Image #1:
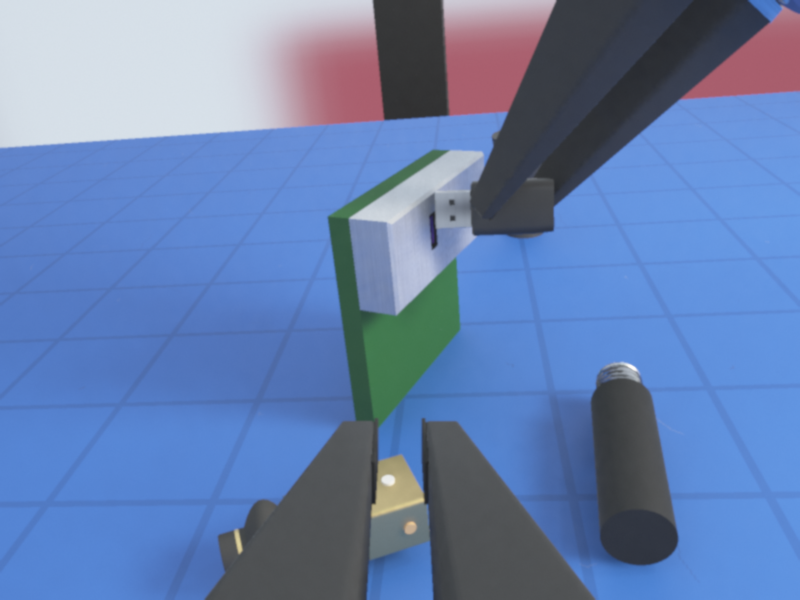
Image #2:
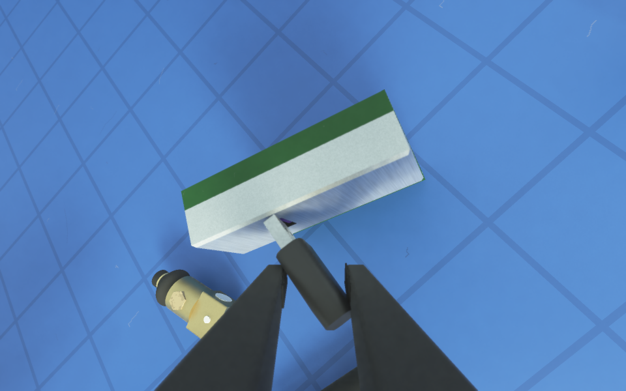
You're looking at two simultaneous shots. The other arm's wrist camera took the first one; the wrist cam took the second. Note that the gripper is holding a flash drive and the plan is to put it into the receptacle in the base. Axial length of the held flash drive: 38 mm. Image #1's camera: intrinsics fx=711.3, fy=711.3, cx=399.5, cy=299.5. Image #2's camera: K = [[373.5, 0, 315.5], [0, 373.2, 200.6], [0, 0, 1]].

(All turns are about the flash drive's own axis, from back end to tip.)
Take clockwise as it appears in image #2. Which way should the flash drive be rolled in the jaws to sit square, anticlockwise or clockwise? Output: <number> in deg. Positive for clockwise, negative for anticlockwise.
16
